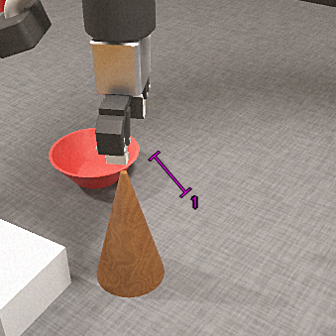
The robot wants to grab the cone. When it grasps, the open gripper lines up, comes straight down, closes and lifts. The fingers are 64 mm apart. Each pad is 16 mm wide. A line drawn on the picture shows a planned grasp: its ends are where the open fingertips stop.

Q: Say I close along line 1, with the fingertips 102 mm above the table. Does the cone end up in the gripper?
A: No.
